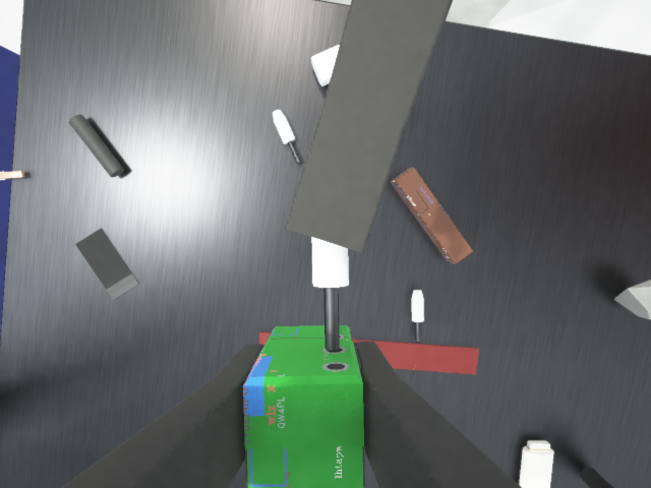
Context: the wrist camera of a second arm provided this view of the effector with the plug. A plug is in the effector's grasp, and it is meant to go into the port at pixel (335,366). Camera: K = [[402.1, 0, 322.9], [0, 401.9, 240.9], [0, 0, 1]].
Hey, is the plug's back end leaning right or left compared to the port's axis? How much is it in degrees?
0 deg
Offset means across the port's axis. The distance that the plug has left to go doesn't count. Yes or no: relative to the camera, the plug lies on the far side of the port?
Yes
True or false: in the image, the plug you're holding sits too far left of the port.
True
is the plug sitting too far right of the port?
no
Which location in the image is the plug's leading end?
(332, 350)
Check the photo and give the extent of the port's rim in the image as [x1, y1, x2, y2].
[326, 363, 344, 369]
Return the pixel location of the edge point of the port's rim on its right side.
(344, 366)
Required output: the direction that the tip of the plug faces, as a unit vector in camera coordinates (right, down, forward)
[0.02, 1.00, 0.03]
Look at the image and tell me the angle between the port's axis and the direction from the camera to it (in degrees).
71 deg
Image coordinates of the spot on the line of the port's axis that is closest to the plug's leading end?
(335, 363)
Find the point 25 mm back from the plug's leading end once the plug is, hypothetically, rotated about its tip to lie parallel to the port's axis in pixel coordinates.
(330, 259)
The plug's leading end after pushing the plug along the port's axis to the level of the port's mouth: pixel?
(332, 353)
